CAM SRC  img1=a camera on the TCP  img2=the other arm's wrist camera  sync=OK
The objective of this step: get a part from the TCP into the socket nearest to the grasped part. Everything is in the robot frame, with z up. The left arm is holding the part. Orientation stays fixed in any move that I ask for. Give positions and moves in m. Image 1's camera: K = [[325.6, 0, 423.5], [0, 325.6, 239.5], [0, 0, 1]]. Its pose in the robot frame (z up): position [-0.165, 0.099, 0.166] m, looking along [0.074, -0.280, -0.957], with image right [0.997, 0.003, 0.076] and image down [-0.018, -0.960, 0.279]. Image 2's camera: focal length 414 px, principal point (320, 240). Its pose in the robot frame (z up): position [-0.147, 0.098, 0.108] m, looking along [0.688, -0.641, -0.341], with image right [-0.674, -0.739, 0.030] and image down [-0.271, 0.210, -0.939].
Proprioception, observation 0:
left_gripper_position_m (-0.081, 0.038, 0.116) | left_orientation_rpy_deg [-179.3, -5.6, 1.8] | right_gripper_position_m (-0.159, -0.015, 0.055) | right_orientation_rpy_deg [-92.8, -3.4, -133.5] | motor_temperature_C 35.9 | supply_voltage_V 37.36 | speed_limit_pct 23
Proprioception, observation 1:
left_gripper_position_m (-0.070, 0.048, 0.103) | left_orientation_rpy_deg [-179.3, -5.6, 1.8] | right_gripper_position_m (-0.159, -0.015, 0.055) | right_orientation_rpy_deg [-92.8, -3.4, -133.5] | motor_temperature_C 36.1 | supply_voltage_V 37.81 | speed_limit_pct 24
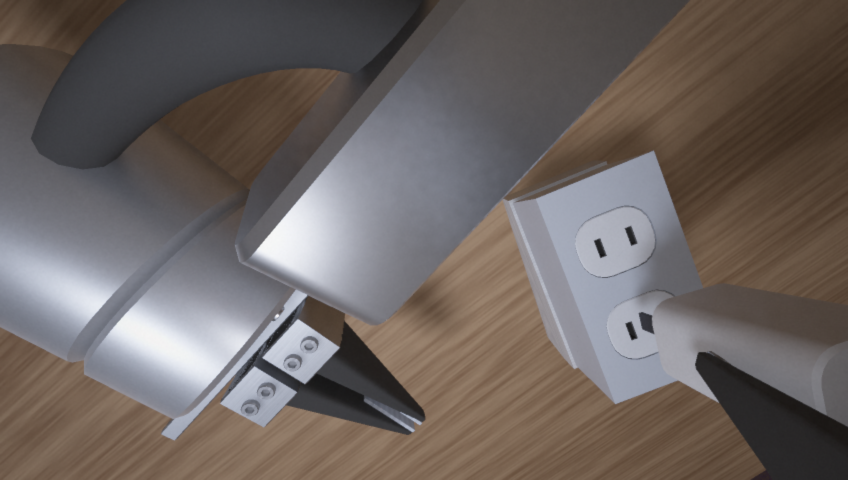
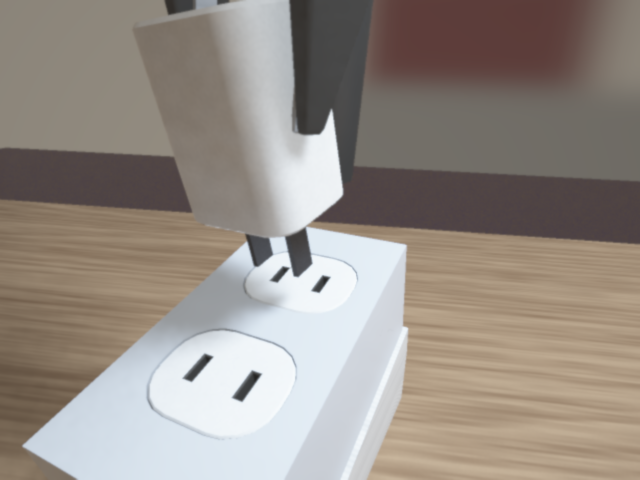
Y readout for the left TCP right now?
0.048 m
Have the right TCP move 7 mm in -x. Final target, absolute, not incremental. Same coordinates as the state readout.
(-0.166, -0.015, 0.055)
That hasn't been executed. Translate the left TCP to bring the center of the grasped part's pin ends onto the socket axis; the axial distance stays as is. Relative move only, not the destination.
(0.002, -0.006, 0.002)
